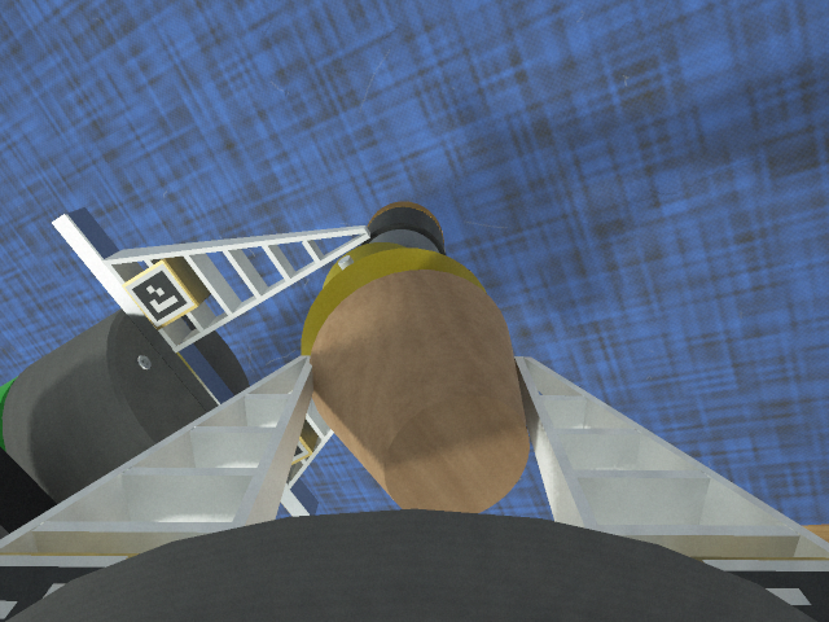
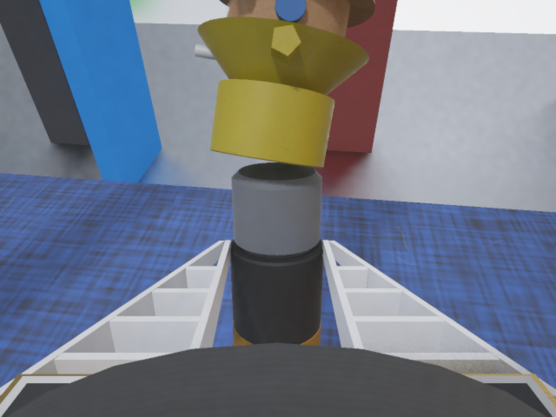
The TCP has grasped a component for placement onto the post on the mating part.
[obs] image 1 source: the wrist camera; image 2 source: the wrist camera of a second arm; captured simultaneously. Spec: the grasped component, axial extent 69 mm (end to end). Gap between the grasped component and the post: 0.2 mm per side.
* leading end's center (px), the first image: [379, 297]
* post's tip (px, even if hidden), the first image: [399, 292]
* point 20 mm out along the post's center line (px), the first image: [397, 319]
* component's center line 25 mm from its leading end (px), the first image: [399, 338]
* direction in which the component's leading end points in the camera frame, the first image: [-0.23, -0.39, 0.89]
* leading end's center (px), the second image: [266, 158]
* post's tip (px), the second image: [276, 170]
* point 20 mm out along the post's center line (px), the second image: [276, 95]
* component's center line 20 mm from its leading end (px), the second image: [278, 81]
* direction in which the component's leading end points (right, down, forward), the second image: [-0.16, 0.97, 0.16]
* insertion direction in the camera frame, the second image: [0.00, 0.94, 0.34]
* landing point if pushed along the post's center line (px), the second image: [267, 174]
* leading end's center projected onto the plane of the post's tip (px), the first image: [380, 292]
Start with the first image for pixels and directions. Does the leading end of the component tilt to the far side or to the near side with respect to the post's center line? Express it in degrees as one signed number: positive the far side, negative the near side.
-1
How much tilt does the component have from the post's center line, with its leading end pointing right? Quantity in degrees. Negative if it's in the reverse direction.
-14
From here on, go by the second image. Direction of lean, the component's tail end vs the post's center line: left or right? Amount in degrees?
9 deg right
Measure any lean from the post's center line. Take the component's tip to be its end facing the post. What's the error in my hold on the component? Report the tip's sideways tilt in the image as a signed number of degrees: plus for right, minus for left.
-9°
